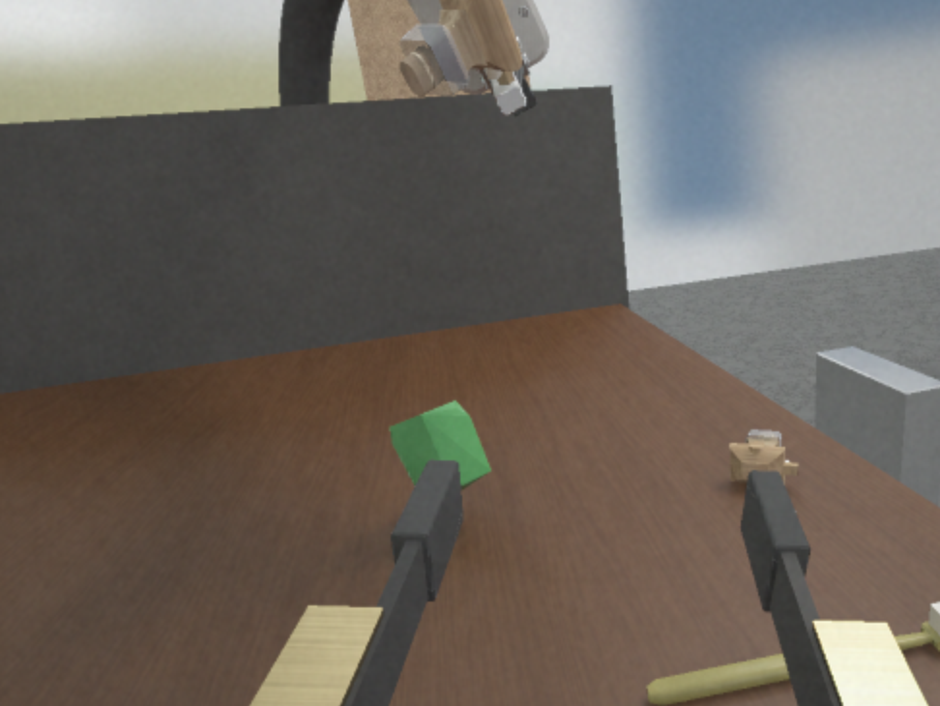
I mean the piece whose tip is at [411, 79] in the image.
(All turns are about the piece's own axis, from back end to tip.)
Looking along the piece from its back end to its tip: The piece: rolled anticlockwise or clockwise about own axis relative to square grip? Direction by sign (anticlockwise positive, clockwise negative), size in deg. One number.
9
